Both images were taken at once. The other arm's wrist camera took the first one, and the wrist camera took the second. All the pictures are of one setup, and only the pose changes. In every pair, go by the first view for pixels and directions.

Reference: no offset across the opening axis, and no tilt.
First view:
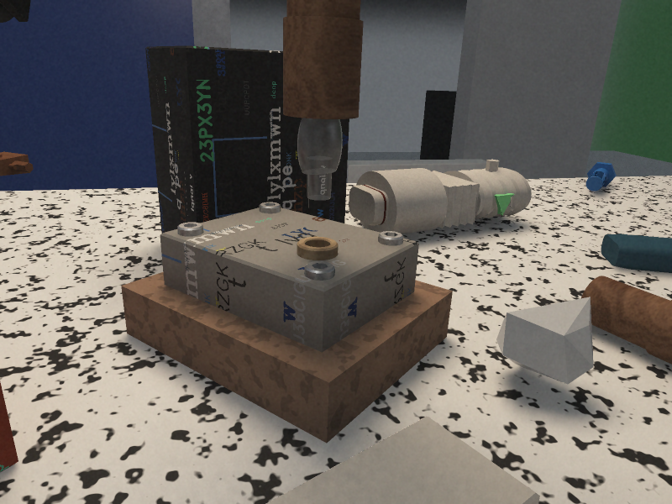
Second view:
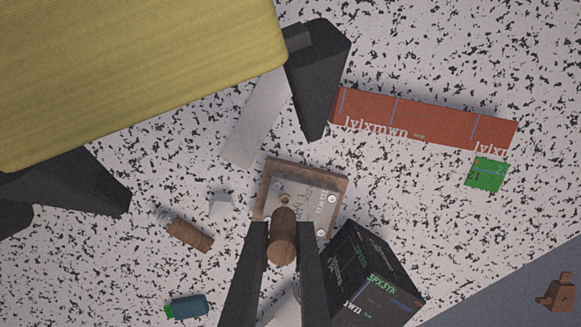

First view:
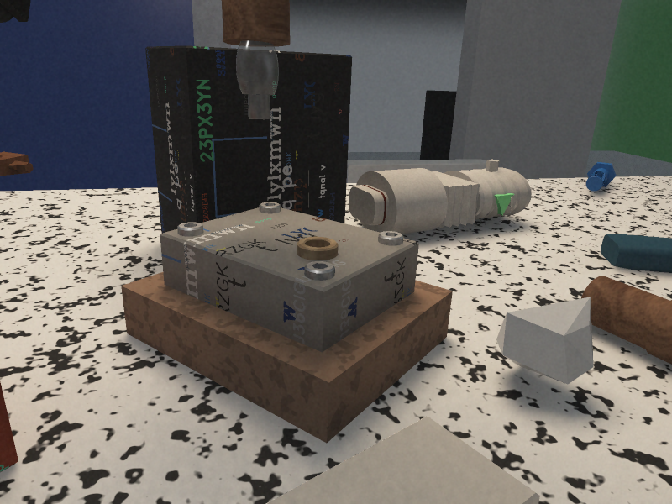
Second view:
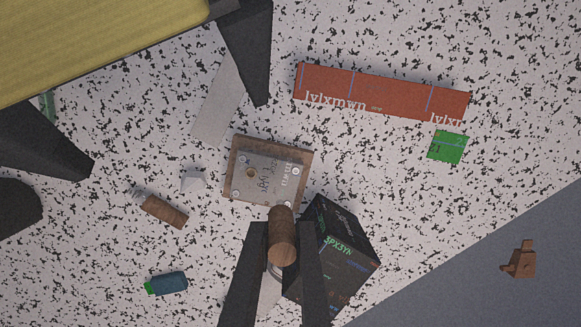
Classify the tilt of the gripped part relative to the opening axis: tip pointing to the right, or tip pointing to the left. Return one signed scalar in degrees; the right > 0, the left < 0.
1
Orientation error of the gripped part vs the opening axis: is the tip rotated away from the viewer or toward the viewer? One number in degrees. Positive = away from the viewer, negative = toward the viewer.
-4
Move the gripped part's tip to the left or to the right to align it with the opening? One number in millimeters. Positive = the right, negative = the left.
14.5
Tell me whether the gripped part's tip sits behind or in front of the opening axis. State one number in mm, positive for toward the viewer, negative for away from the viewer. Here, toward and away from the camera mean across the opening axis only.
-23.0
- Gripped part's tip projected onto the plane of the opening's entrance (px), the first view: [260, 215]
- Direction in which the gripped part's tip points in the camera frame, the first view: [-0.01, 0.96, 0.28]
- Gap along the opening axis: 25.8 mm

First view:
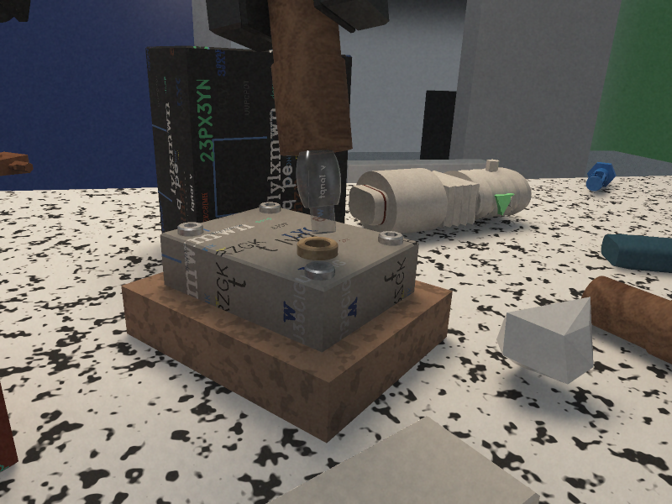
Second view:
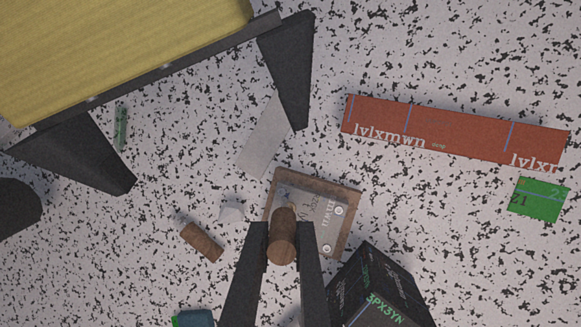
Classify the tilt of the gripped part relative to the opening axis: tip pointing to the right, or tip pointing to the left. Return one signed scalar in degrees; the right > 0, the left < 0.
7
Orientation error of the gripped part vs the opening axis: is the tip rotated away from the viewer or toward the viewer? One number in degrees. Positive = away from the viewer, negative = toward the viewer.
-13
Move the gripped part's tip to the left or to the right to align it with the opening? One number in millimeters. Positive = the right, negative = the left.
-1.5
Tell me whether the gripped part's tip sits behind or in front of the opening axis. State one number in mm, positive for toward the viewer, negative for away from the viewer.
3.2
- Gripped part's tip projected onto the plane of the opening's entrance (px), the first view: [323, 247]
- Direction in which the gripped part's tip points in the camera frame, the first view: [0.09, 0.99, 0.13]
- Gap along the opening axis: 3.6 mm

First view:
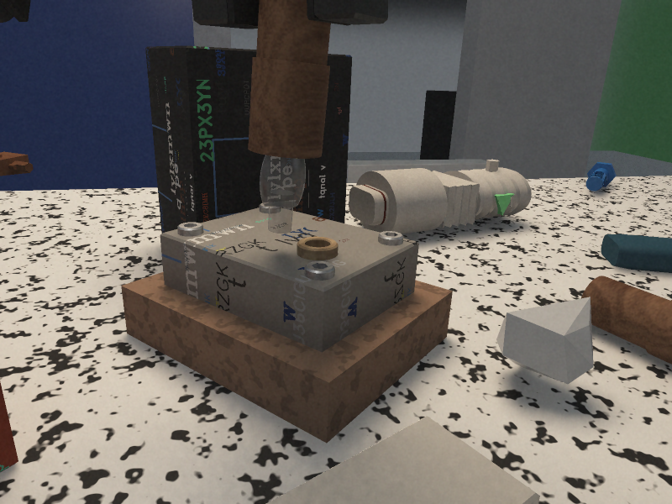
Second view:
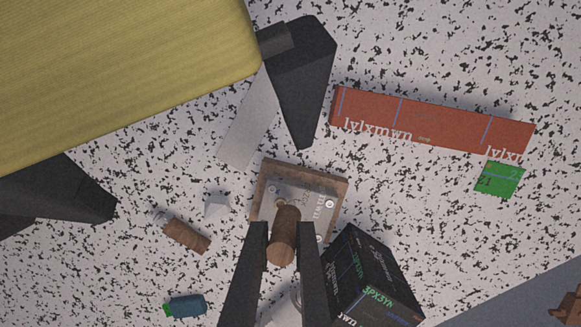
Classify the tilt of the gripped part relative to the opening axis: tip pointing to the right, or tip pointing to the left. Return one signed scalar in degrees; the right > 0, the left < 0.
-4
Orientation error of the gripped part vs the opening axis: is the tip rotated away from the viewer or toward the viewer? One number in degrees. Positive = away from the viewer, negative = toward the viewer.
-1
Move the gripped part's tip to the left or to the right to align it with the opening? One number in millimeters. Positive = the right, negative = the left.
9.0
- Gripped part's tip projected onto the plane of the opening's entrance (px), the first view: [279, 241]
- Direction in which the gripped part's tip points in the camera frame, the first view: [-0.11, 0.94, 0.33]
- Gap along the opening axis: 2.8 mm

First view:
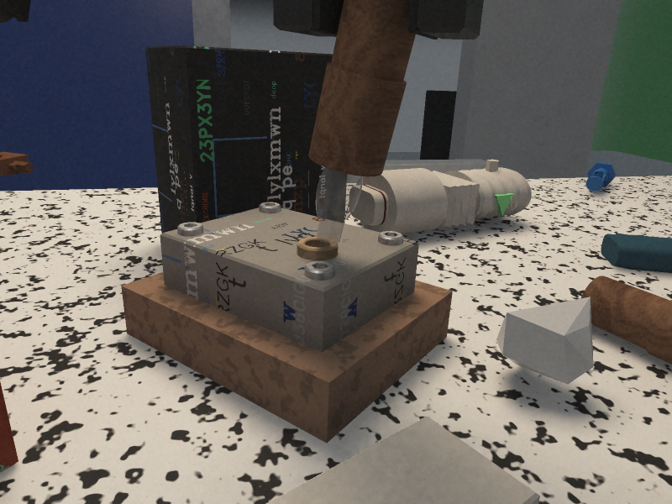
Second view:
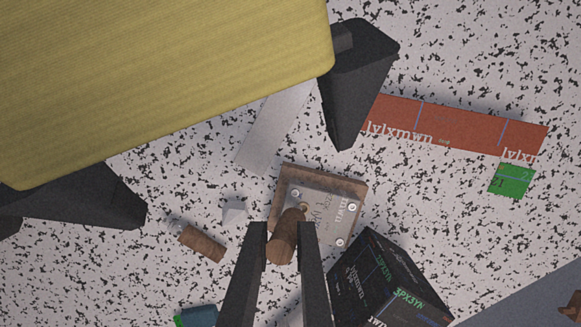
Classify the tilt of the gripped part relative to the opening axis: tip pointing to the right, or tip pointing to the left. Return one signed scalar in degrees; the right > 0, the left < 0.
-10
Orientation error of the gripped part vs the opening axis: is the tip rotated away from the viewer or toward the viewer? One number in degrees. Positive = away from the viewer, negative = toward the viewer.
5
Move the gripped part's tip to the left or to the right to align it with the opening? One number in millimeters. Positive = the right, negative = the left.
-2.4
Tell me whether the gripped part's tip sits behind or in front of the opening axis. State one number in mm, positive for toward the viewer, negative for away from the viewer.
3.0
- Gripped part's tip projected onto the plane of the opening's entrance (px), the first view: [327, 247]
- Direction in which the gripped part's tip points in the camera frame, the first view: [-0.22, 0.88, 0.42]
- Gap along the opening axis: 2.0 mm
